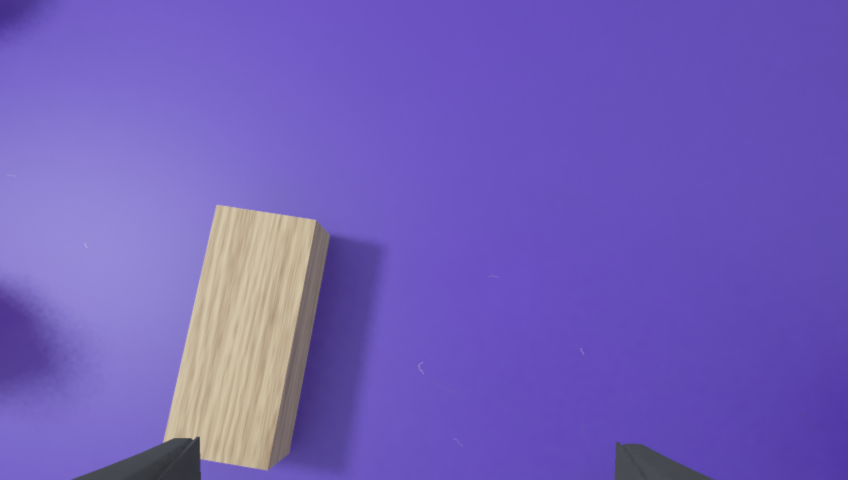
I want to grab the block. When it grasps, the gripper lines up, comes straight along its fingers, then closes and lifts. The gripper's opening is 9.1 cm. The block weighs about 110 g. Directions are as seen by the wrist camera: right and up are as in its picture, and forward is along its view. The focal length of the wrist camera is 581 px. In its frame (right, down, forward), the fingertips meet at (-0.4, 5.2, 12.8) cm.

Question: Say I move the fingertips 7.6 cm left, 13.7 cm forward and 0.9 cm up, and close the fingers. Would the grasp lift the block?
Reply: Yes
